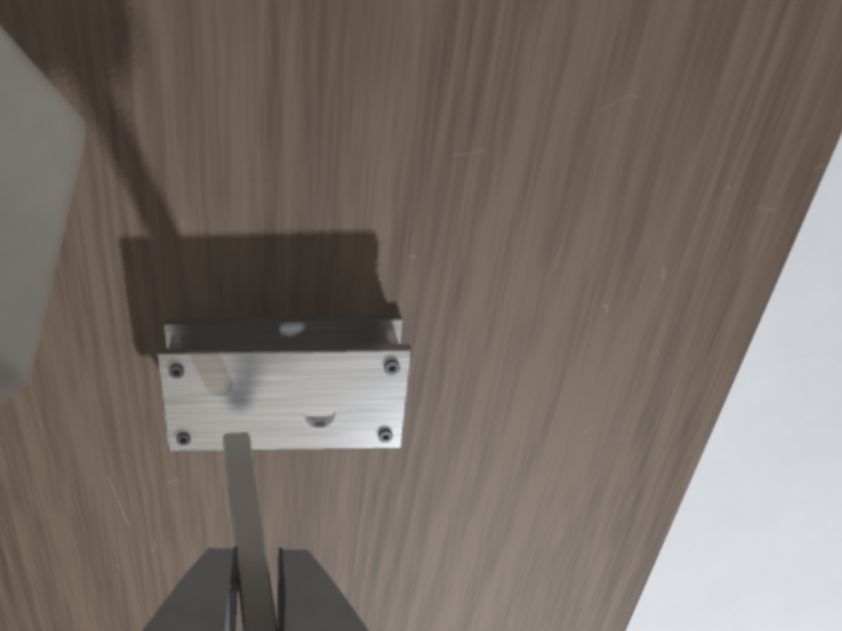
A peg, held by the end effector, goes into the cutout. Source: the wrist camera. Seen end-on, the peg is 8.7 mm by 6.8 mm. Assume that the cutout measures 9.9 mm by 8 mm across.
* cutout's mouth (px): (319, 415)
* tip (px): (236, 438)
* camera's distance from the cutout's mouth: 24.1 cm
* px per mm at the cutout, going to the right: 3.2

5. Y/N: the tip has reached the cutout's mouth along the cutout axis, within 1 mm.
no
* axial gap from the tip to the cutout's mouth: 11.2 mm
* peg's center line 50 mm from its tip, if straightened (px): (229, 552)
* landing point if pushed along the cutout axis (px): (237, 417)

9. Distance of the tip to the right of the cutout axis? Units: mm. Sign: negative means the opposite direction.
-26.2

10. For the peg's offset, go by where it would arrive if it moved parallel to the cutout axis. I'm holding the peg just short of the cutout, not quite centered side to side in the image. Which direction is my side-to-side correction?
Rightward.

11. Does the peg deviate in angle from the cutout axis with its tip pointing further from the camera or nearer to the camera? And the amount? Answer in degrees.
nearer, 9°

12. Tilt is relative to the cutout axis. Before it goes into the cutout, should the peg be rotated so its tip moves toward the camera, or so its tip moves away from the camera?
It should be rotated so its tip moves away from the camera.

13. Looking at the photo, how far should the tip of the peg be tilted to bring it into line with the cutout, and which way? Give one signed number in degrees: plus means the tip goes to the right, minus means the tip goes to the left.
6°

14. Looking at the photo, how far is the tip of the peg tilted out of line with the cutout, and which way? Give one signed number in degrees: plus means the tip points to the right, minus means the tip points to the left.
-6°
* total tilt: 11°
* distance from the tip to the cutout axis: 26.2 mm
